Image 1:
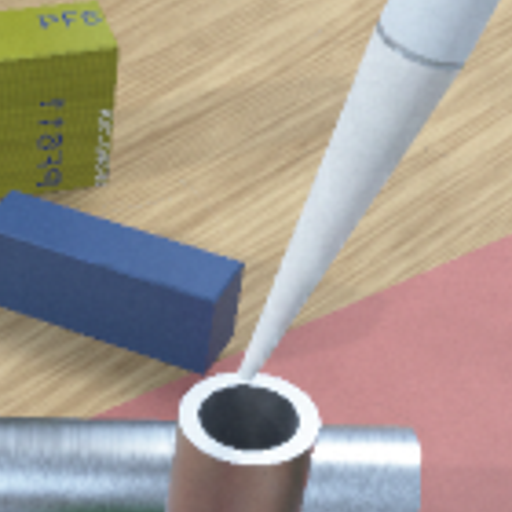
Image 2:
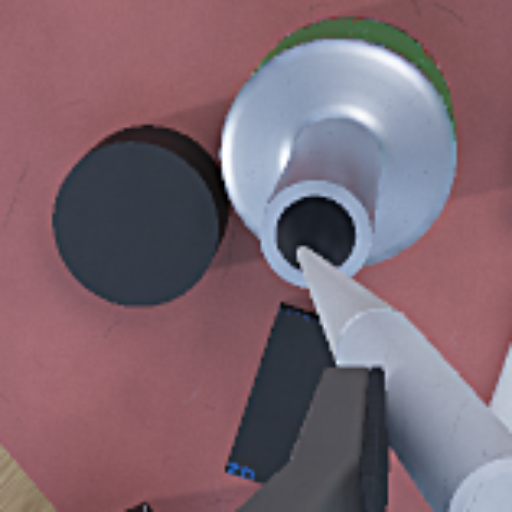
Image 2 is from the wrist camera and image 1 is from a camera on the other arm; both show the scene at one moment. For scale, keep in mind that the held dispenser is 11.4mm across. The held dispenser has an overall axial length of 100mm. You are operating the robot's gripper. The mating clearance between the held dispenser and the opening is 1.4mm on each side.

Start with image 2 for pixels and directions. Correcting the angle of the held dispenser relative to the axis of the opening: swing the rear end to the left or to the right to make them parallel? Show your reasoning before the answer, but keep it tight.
Leading end at [302, 252]
50 mm back along its center line: [376, 348]
If it were straight, that would be at [268, 373]
The difference has a component of 98.4 px to the right
At about 7.59 px/mm, that's 98.4 / 7.59 = 13.0 mm
Its rear end leans asin(13.0 / 50) = 15° that way, so its leading end points to the left
Answer: Left

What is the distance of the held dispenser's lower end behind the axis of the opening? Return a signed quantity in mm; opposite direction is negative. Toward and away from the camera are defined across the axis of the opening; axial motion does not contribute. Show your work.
Image 2: leading end at [302, 252], opening at [315, 235]
Image 1: leading end at [245, 376], opening at [248, 417]
Let g be the gap along the axis, d the offset away from image 2's camera, and s the offset to the right in image 2
s ≈ -1.3 mm
In image 2 it looks 3.4 mm out along the axis: 0.31 g + 0.95 d + 0.01 s = 3.4
In image 1 it looks 5.4 mm out along the axis: 0.76 g - 0.65 d - 0.06 s = 5.4
Solving: g = 7.9 mm, d = 1.0 mm
Answer: +1.0

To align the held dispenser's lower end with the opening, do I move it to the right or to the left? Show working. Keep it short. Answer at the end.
Leading end at [302, 252], opening at [315, 235]
Gap along the axis ≈ 7.8 mm
Pushed straight in, it lands at [307, 238]
Its miss has a component of 7.3 px to the left
Scale that way ≈ 5.73 px/mm
Offset = 7.3 / 5.73 = 1.3 mm
Answer: Right

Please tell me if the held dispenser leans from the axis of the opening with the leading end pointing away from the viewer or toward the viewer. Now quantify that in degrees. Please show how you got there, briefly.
Leading end at [302, 252]
50 mm back along its center line: [376, 348]
If it were straight, that would be at [268, 373]
The difference has a component of 46.1 px toward the viewer
At about 7.05 px/mm, that's 46.1 / 7.05 = 6.5 mm
Its rear end leans asin(6.5 / 50) = 7° that way, so its leading end points away from the viewer
Answer: 7 degrees away
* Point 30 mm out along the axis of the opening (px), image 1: [279, 238]
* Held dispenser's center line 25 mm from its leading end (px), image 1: [325, 224]
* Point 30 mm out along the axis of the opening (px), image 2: [299, 295]
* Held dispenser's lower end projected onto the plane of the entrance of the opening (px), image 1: [238, 420]
